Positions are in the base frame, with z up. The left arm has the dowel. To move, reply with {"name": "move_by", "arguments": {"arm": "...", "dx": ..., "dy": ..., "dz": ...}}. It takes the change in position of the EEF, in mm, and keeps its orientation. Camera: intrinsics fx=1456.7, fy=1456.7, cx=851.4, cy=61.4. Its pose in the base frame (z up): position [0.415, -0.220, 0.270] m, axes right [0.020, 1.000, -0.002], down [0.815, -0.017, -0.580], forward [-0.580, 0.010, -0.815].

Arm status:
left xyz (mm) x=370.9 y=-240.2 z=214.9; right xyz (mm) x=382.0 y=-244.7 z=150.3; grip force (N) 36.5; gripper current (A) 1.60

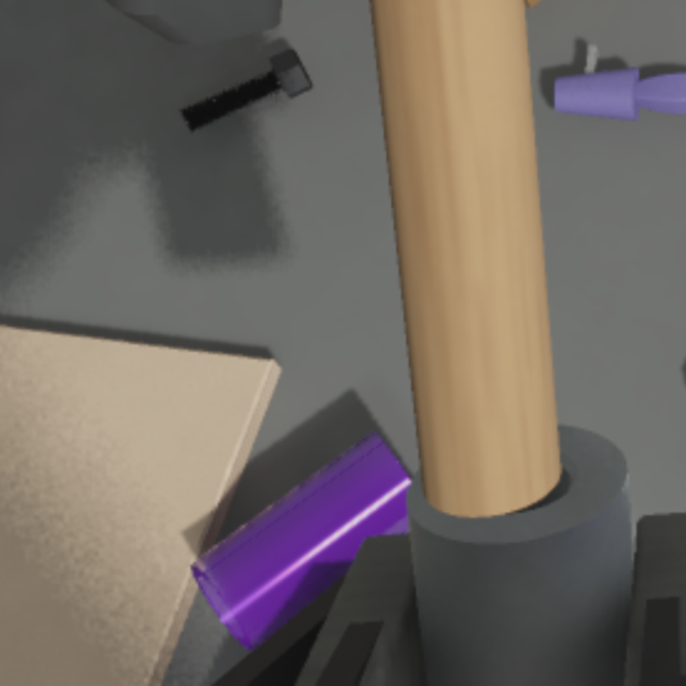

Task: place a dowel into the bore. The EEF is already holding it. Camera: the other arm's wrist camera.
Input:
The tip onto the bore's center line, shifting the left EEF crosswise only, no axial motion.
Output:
{"name": "move_by", "arguments": {"arm": "left", "dx": -19.9, "dy": -5.1, "dz": -15.9}}

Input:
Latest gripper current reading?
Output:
1.60 A

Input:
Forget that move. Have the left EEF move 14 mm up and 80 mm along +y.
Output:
{"name": "move_by", "arguments": {"arm": "left", "dx": 0.0, "dy": 80.0, "dz": 14.0}}
